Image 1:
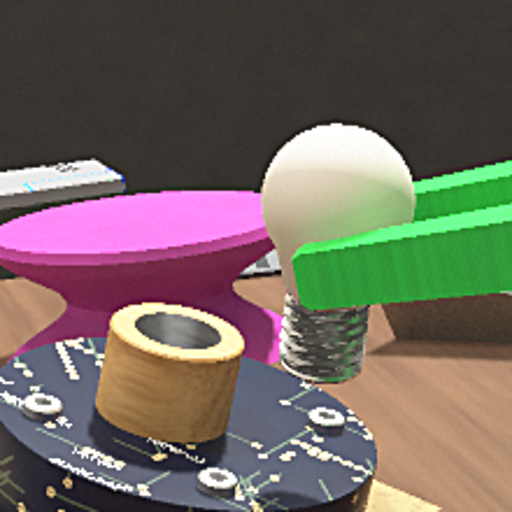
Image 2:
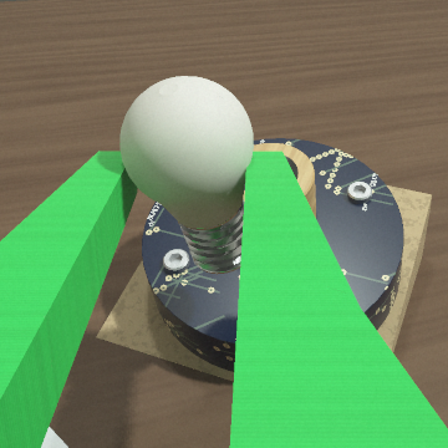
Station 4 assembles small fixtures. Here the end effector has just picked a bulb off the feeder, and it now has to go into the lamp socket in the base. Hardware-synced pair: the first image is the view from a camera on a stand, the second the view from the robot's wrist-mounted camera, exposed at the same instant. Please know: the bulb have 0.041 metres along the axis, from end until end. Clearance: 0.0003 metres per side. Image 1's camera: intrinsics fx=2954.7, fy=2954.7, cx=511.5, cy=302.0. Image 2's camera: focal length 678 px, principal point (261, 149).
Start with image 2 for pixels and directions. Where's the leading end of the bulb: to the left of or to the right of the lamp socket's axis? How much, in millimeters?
Left, 12 mm
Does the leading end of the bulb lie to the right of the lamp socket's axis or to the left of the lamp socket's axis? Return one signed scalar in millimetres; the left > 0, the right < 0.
12
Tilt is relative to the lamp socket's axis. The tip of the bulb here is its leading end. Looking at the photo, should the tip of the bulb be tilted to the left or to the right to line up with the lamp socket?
To the left.
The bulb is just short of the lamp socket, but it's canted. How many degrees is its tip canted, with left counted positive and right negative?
-6.0°
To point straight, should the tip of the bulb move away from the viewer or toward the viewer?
away
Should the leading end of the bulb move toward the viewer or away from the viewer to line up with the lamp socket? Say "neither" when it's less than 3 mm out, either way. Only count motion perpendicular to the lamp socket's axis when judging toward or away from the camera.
Away
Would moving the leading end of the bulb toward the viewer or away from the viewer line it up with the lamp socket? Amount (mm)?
Away, 23 mm
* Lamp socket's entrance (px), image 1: (178, 330)
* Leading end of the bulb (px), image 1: (320, 364)
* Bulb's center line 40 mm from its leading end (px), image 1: (345, 139)
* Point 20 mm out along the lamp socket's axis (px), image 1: (200, 218)
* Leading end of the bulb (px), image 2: (225, 249)
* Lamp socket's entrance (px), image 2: (267, 174)
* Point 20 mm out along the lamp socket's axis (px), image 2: (260, 110)
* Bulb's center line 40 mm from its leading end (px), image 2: (170, 94)
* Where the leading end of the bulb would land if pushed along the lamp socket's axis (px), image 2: (227, 260)
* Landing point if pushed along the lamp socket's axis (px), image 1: (316, 385)
